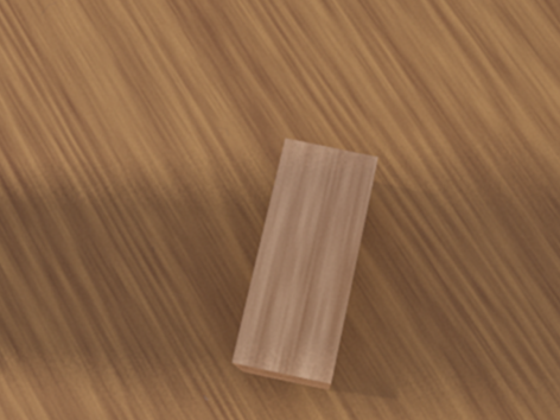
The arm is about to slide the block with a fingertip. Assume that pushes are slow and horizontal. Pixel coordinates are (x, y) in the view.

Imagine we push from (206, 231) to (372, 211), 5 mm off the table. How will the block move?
It slides, and turns clockwise by about 50° (seen from above).
